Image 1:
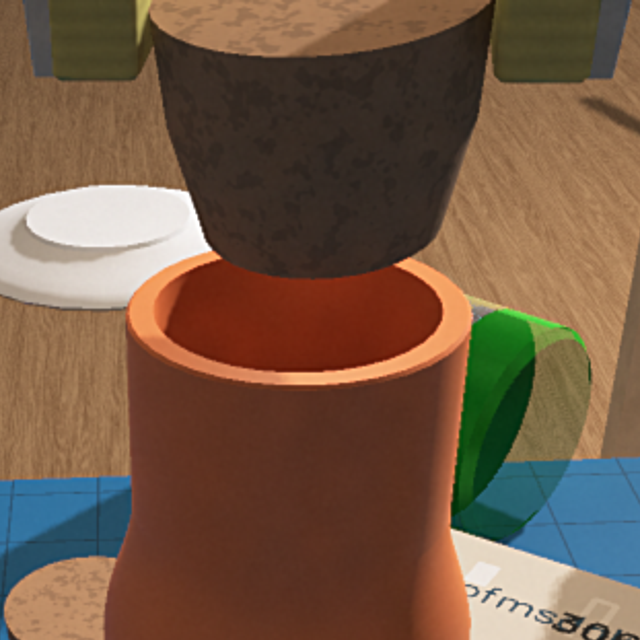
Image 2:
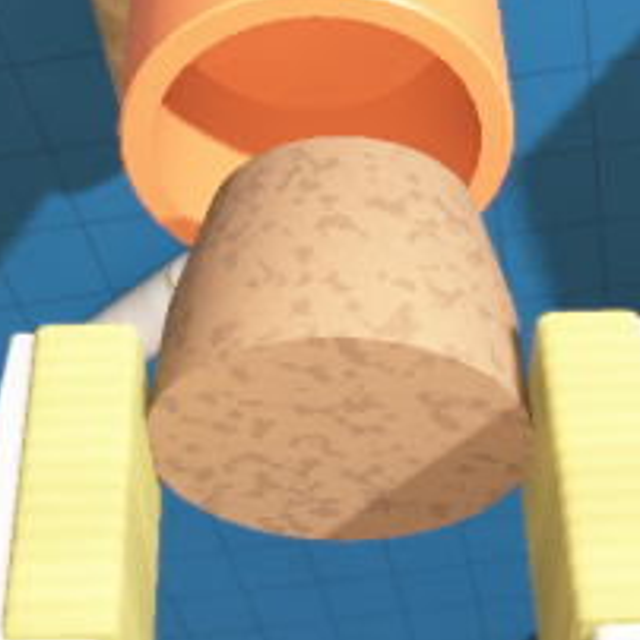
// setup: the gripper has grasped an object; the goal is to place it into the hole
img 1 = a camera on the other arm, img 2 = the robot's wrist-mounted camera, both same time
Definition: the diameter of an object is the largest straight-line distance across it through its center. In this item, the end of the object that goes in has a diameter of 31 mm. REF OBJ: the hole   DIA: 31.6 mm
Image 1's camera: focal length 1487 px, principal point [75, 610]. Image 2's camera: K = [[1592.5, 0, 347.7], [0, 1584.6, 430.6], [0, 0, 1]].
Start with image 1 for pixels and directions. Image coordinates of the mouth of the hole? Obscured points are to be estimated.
[296, 306]
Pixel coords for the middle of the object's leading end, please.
[320, 219]
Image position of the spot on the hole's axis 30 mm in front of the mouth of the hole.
[307, 23]
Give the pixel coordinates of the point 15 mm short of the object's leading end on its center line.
[320, 80]
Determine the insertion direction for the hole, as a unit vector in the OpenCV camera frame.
[0.05, 0.81, 0.59]
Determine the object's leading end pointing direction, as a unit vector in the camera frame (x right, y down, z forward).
[0.11, 0.75, 0.65]
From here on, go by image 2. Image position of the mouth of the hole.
[317, 149]
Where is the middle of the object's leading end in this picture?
[343, 229]
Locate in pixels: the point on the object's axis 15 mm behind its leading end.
[340, 362]
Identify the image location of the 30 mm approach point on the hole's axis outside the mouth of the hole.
[323, 392]
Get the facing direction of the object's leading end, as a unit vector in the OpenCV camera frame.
[0.01, -0.85, 0.53]
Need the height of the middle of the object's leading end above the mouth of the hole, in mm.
10.2
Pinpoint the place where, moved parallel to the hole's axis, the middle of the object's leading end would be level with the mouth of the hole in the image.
[340, 153]
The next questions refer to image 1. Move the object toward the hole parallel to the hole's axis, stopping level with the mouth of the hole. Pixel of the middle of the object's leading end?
[316, 309]
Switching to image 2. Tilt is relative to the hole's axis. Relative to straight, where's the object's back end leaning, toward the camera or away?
It's leaning away from the camera.
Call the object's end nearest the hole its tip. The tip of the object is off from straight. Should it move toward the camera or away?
away
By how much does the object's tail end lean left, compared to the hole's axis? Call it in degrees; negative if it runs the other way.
3
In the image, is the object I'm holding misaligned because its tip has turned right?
Yes
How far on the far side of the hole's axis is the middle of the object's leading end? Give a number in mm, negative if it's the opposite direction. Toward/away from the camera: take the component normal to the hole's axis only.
0.6
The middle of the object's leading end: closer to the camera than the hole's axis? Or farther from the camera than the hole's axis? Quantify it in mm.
0.6 mm farther
